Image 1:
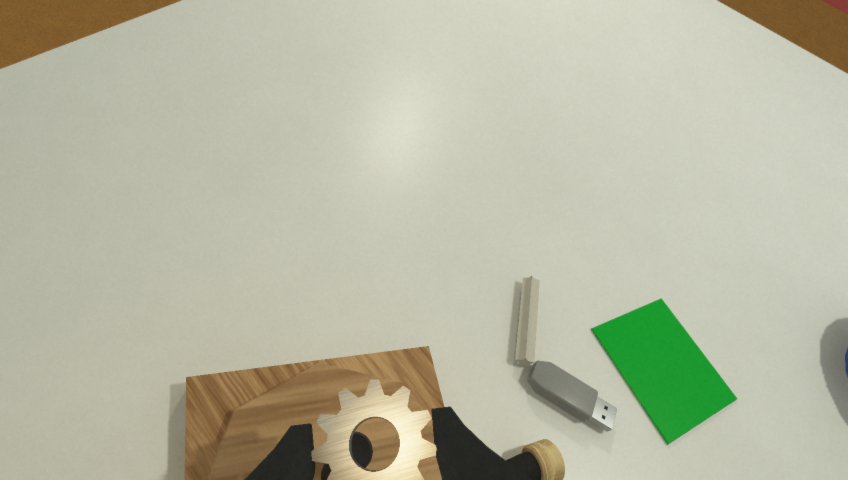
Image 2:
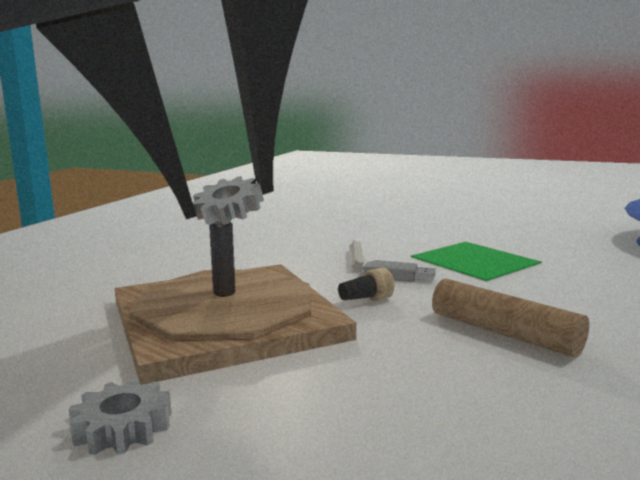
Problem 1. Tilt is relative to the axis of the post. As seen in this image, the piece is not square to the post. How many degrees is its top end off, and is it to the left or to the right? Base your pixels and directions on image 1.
12 degrees, to the left
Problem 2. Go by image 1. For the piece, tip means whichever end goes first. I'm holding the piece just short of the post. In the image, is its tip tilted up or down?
Up
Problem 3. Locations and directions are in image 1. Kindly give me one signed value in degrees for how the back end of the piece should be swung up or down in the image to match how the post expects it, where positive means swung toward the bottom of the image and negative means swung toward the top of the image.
-13°
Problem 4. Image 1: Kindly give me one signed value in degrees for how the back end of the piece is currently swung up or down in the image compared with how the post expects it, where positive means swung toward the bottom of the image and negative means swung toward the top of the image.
+13°
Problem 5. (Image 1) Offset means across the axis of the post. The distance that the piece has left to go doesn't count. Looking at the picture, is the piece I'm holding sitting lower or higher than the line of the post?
higher
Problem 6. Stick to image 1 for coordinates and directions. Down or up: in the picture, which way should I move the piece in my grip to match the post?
down
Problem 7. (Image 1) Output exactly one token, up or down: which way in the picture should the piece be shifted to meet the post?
down
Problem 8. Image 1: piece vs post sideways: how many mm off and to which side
5 mm, right
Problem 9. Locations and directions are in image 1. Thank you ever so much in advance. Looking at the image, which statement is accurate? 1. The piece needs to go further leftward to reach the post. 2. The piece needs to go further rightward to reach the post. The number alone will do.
1
